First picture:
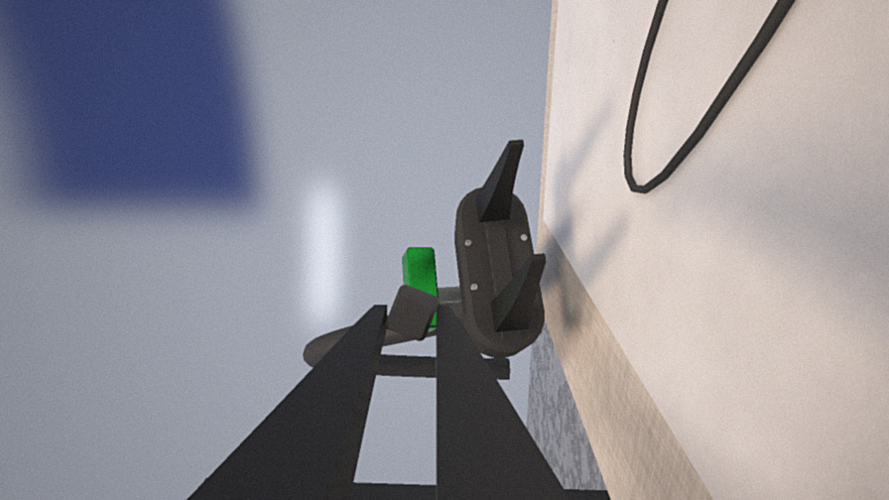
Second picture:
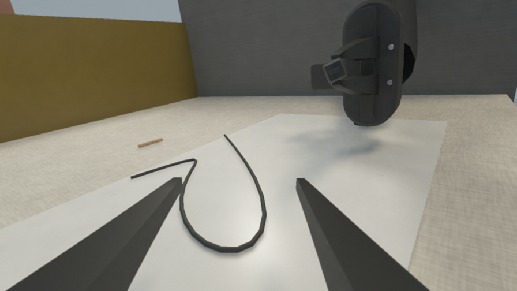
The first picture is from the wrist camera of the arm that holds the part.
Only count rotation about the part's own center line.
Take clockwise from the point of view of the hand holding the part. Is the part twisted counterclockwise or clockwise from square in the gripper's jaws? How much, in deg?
Clockwise, 21°

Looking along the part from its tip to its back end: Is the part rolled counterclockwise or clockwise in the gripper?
Counterclockwise

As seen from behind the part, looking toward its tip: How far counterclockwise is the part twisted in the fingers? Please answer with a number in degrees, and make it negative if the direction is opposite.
-21
